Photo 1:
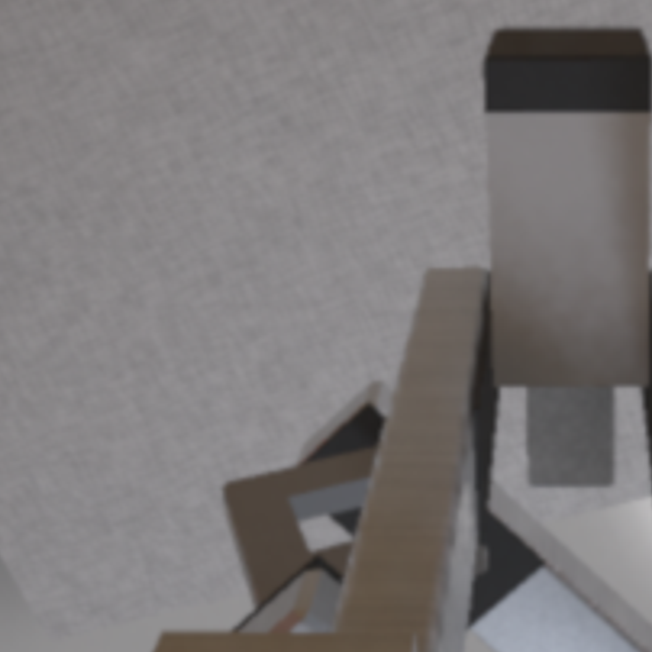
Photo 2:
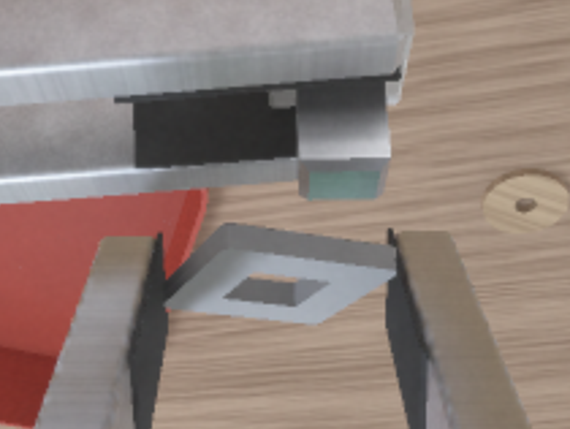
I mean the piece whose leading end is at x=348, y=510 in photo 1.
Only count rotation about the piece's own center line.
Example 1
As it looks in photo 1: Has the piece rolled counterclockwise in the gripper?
yes
